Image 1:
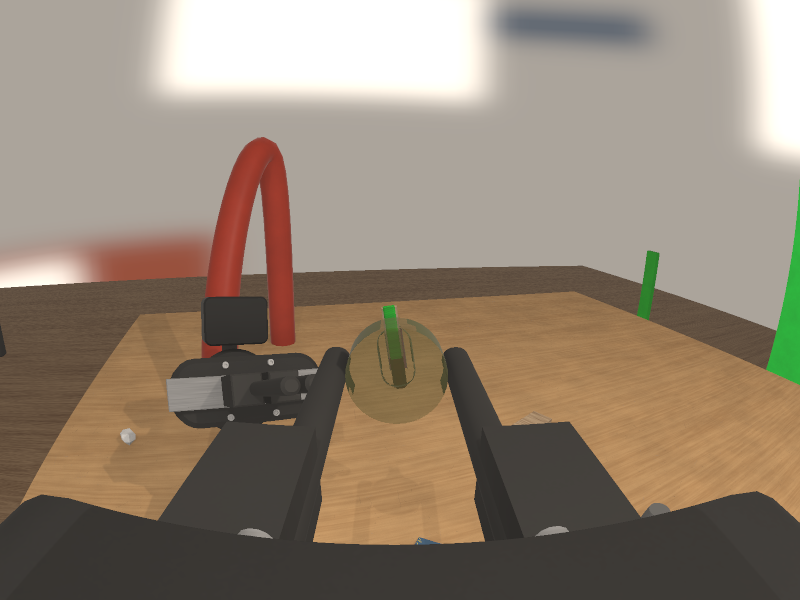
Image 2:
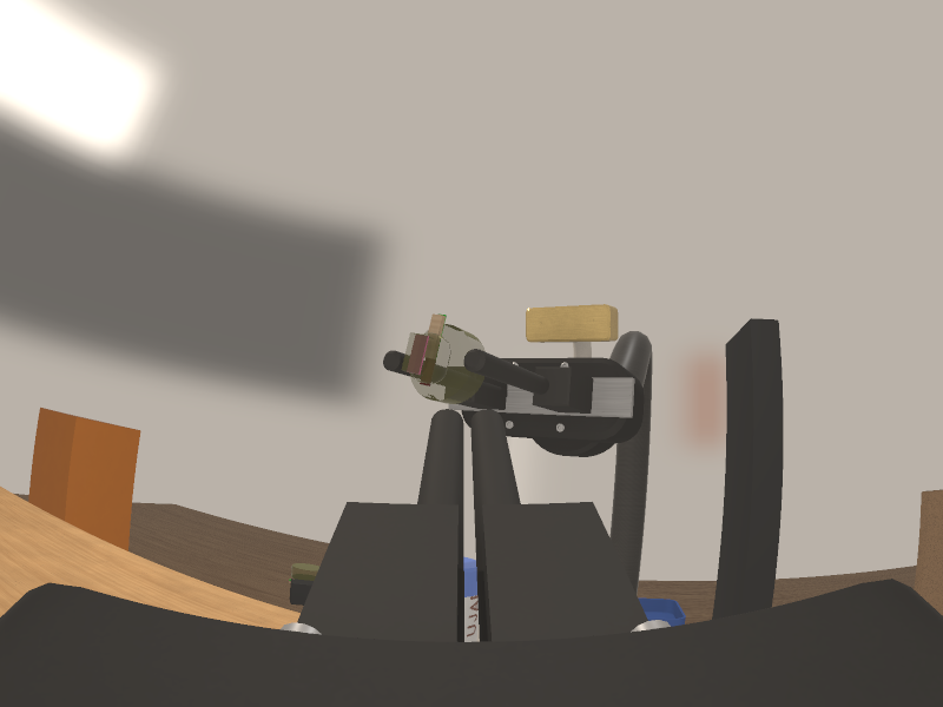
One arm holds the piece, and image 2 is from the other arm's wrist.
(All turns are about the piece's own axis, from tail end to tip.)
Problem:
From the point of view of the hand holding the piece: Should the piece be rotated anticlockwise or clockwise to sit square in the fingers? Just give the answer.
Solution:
Clockwise
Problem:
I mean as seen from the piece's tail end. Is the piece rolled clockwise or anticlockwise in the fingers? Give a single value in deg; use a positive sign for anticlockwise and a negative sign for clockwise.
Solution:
8
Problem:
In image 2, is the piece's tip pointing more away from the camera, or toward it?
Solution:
Toward
